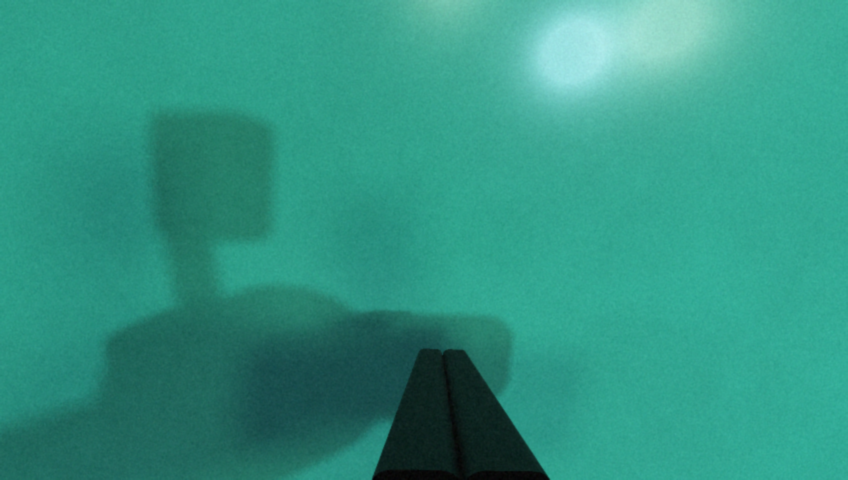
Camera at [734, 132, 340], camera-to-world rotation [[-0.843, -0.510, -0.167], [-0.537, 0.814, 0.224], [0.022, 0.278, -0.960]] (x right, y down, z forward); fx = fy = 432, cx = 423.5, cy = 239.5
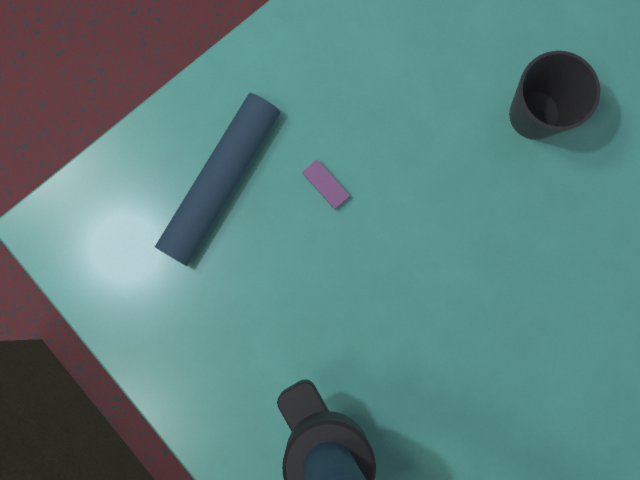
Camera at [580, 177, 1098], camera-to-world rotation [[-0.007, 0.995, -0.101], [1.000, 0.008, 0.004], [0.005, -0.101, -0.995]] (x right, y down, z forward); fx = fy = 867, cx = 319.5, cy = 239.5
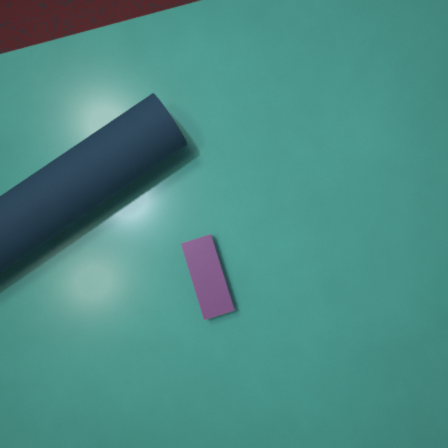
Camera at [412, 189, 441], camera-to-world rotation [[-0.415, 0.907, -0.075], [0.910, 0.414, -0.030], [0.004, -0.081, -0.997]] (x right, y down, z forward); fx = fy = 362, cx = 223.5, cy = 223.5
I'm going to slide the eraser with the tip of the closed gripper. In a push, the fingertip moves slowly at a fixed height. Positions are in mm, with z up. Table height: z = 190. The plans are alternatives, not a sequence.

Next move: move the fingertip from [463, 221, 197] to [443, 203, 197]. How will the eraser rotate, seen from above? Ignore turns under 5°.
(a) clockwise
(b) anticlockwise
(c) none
c

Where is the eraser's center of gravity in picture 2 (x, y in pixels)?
[325, 184]

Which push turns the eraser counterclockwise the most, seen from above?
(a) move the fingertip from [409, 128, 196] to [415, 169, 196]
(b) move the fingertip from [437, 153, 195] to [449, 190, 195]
(b)
